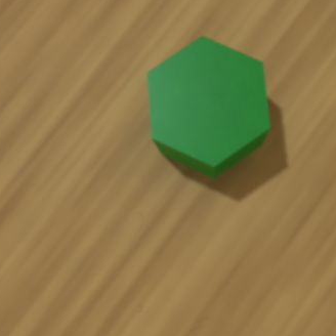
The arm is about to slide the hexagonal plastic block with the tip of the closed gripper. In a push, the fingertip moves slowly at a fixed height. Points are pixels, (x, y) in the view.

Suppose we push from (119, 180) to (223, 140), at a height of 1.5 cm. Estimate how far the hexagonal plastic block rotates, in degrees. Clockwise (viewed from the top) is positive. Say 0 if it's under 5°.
-29

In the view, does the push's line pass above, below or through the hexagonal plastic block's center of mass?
Below it

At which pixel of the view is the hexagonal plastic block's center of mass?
(208, 110)
